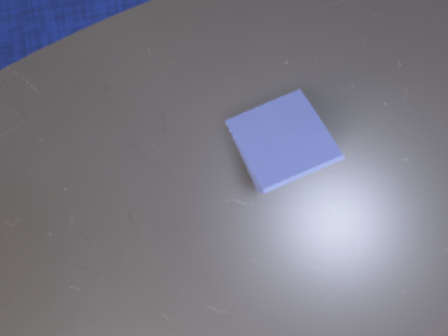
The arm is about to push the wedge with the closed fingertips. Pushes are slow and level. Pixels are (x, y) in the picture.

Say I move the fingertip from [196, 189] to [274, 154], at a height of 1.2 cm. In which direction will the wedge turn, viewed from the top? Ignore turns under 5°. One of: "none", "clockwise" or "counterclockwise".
none
